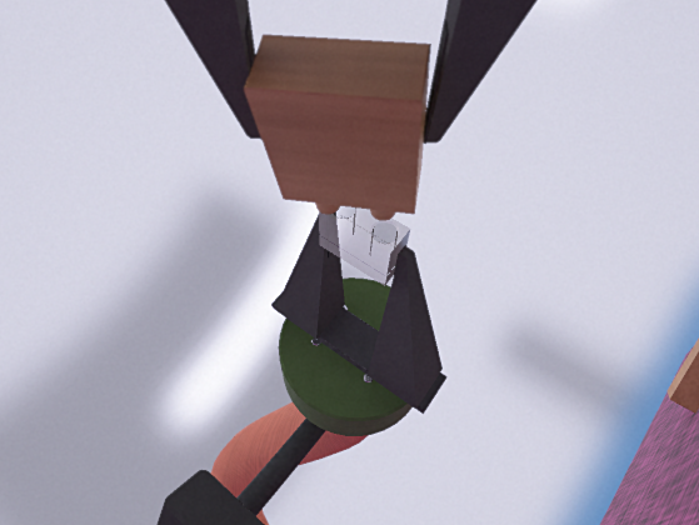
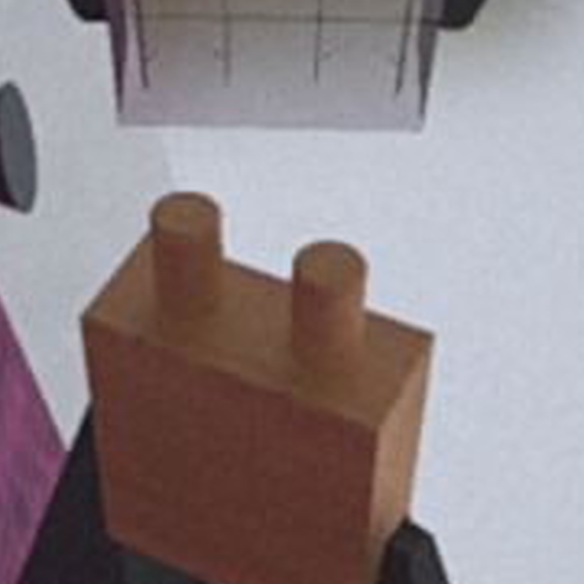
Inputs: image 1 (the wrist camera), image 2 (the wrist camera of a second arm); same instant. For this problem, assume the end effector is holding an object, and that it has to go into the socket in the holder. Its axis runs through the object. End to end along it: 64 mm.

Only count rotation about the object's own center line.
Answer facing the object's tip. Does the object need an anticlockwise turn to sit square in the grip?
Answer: no
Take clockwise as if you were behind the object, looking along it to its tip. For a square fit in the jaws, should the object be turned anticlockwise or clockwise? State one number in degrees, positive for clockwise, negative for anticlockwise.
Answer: -9
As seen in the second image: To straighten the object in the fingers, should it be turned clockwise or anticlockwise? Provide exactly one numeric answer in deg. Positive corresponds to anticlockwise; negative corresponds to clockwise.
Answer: -9
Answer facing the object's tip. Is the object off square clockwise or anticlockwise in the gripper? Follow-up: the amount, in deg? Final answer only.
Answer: anticlockwise, 9°
